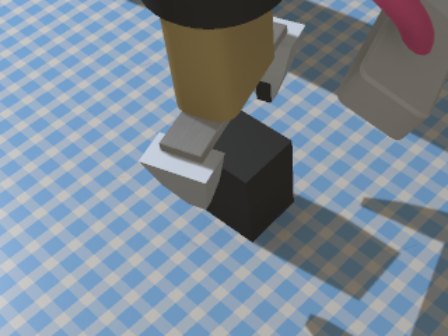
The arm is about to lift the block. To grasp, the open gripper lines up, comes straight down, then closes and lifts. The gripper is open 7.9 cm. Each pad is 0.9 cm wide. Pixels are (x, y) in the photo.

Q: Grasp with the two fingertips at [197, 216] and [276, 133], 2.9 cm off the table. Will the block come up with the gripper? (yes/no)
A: yes
